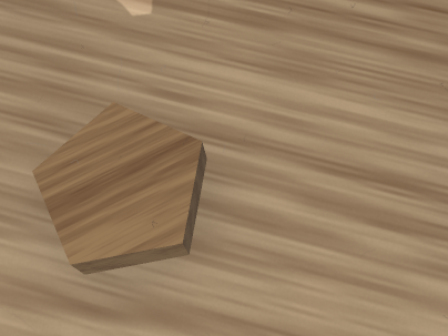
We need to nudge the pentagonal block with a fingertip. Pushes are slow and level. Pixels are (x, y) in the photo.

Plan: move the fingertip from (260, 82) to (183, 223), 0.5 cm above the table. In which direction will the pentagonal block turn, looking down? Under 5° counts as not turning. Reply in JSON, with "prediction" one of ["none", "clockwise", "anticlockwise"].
{"prediction": "clockwise"}
